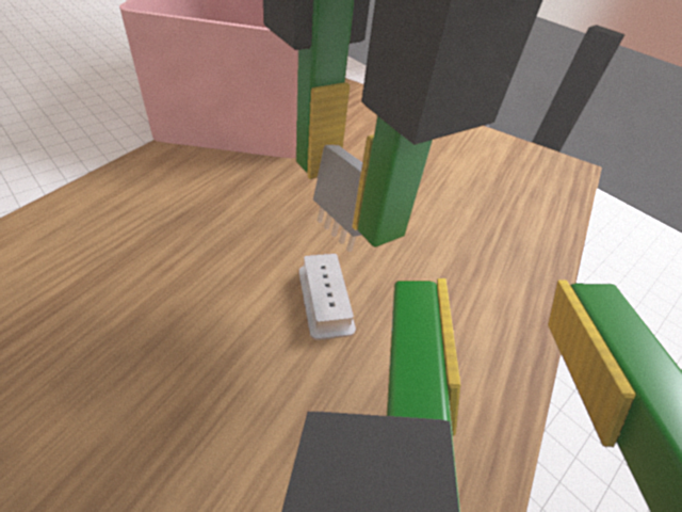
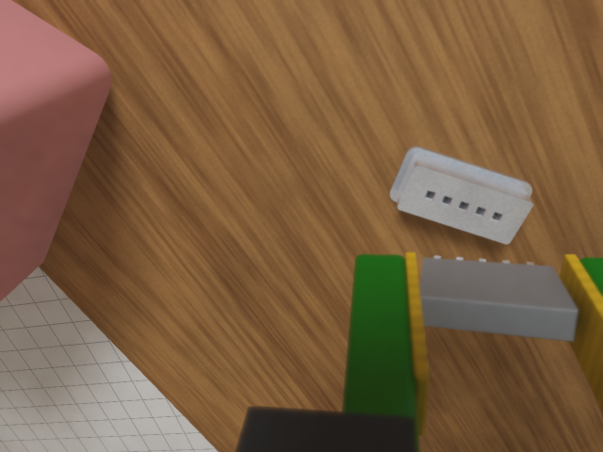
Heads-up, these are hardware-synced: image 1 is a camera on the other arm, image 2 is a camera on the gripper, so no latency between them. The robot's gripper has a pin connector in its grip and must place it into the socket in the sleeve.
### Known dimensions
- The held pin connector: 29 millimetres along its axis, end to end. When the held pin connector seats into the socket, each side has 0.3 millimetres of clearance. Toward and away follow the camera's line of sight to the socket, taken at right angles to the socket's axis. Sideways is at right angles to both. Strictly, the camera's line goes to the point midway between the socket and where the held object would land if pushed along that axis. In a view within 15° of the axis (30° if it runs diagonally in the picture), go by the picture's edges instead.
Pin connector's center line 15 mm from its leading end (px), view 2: (487, 287)
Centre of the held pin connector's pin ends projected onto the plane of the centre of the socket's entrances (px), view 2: (463, 206)
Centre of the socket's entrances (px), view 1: (327, 285)
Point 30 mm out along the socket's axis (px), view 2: (483, 265)

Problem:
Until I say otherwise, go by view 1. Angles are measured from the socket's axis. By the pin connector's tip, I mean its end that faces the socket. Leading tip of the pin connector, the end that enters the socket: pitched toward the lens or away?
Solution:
Toward the lens

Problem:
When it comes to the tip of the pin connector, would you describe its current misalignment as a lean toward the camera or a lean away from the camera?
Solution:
Toward
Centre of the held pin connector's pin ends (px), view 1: (333, 235)
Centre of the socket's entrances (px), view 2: (463, 206)

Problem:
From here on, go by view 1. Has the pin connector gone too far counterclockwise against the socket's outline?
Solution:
Yes

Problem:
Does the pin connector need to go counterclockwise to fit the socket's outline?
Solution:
No
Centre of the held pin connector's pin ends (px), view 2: (482, 261)

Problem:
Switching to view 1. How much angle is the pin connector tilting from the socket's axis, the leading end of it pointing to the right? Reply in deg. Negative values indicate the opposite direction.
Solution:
-6
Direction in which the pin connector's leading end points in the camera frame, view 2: [0.28, -0.28, 0.92]
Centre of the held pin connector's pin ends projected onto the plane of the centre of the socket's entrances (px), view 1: (327, 285)
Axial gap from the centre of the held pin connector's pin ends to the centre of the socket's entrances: 28.7 mm
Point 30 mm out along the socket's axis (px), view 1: (333, 232)

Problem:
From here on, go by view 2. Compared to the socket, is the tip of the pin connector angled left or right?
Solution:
Right.
